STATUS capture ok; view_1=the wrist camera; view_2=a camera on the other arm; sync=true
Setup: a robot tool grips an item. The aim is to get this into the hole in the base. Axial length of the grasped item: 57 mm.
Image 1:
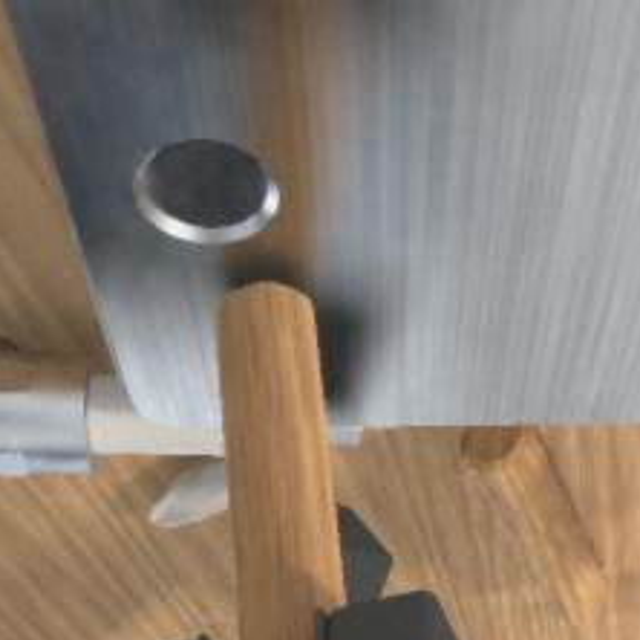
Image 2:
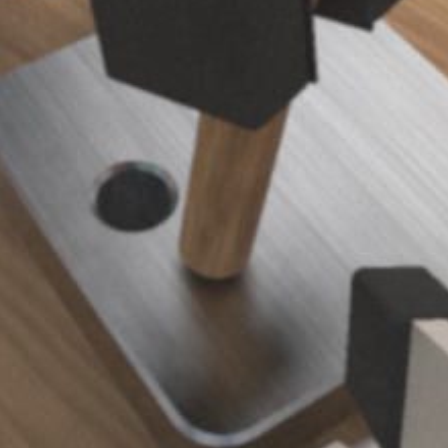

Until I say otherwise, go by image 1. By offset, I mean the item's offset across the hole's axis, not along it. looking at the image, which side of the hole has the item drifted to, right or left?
right
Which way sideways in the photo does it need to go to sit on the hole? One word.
left
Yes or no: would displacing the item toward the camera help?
Yes
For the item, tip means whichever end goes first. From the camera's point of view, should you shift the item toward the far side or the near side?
The near side
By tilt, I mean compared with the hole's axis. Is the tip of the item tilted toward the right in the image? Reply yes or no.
no
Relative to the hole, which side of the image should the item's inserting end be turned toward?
Right
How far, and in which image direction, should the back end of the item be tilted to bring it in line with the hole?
6.3° to the left
